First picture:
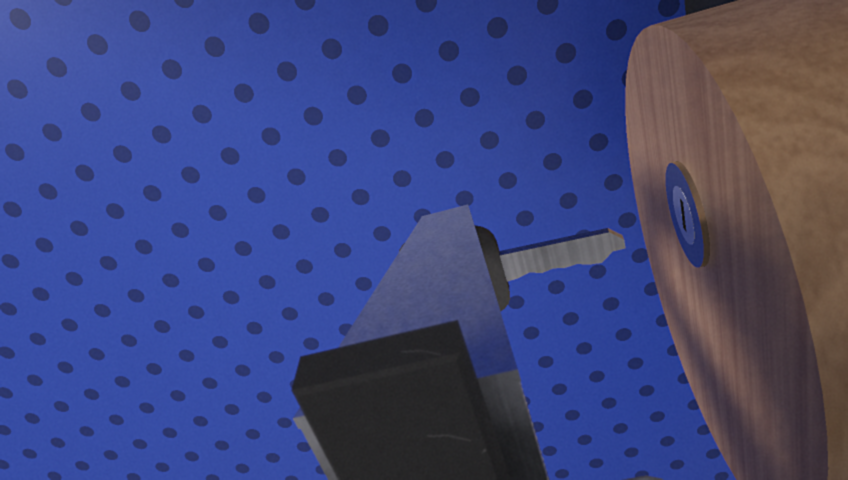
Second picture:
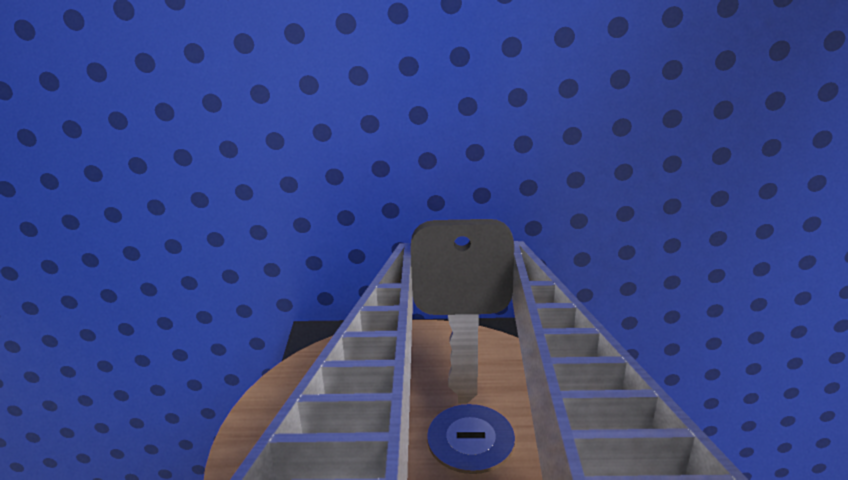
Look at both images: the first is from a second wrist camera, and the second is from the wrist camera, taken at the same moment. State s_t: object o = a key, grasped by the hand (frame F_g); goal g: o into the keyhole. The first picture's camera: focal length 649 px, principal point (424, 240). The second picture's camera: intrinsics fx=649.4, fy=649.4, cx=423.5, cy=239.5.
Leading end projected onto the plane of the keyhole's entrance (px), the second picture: (462, 438)
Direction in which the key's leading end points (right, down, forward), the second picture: [0.03, 0.90, 0.44]
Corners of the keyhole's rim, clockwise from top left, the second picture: (456, 432), (485, 431), (485, 438), (456, 438)
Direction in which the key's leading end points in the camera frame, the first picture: [0.96, -0.21, -0.20]
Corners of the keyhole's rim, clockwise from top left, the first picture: (679, 197), (683, 202), (686, 232), (683, 227)
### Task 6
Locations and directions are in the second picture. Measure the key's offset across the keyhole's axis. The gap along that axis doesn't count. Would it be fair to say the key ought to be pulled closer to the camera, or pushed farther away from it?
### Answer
pushed
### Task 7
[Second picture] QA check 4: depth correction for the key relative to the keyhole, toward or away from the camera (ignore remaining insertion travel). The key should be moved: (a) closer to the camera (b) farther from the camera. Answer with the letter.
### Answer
b
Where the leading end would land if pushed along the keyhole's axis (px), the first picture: (686, 226)
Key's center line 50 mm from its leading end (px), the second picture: (462, 235)
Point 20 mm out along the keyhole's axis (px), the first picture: (596, 236)
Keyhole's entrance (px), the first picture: (683, 215)
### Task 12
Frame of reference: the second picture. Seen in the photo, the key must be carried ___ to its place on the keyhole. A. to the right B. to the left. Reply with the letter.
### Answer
A
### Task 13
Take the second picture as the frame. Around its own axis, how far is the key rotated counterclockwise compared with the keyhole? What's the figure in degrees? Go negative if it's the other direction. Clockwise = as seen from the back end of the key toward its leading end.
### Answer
0
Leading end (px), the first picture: (624, 241)
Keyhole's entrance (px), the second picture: (470, 435)
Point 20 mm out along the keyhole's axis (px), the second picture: (471, 382)
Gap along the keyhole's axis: 1.43 cm
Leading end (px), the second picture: (462, 400)
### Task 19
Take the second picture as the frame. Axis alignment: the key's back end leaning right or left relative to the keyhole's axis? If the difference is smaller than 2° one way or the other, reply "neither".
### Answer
neither
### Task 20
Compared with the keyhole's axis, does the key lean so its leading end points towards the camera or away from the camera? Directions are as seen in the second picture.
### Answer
Towards
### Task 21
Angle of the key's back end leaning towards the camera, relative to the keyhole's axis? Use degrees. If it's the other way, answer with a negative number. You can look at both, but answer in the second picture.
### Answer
-4
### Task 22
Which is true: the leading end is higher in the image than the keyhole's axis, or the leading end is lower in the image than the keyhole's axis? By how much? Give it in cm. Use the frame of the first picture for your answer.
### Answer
Lower, 0.27 cm
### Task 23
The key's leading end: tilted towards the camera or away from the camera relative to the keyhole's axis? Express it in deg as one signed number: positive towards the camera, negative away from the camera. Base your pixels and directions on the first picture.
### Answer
3
